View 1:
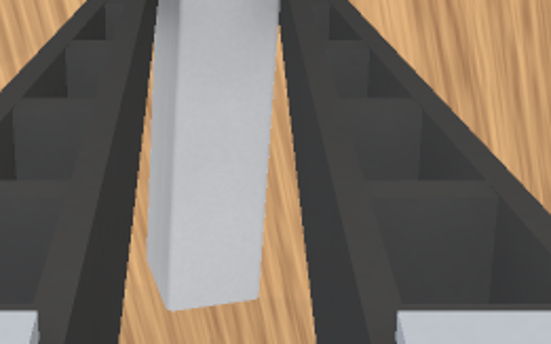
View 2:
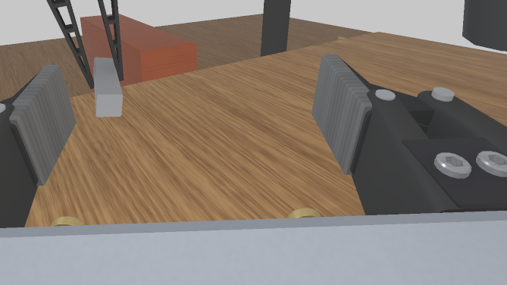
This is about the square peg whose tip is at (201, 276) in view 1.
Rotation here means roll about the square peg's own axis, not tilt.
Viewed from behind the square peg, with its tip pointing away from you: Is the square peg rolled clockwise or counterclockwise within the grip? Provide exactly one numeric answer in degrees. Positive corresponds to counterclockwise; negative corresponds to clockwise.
17
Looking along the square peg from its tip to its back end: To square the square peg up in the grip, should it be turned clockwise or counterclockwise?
counterclockwise
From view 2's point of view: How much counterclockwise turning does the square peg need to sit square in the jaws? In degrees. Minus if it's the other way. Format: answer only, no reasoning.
17
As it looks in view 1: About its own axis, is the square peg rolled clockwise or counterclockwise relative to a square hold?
counterclockwise
